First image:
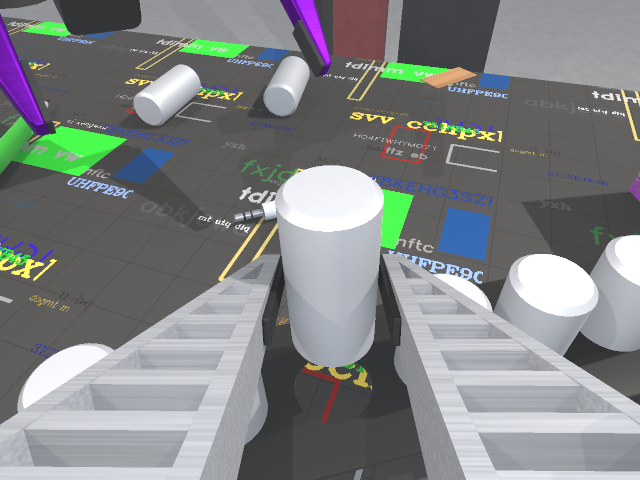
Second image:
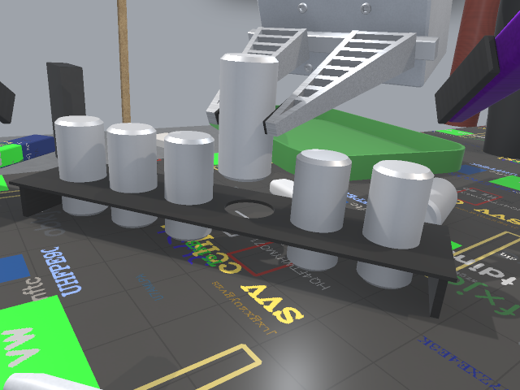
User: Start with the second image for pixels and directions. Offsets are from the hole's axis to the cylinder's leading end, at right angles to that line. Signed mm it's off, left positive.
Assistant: 3 mm
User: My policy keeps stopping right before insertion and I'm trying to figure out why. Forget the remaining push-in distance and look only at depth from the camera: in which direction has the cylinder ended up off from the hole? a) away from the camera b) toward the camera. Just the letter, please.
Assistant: b
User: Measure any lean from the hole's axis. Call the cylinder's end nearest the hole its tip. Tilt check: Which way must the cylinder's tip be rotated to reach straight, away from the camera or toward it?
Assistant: The tip must be rotated 2° toward the camera.
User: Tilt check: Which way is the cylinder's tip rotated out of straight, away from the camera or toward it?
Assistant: The tip is rotated 2° away from the camera.
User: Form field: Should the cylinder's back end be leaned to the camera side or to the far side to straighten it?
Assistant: The back end should be leaned 2° to the far side.
